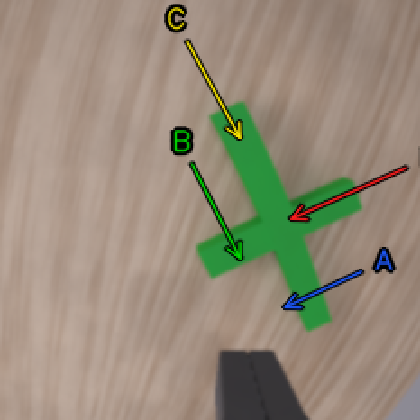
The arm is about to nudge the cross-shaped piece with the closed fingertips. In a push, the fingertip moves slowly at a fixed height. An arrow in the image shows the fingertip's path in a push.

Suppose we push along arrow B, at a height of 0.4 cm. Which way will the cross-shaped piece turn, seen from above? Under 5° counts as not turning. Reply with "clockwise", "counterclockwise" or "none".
counterclockwise
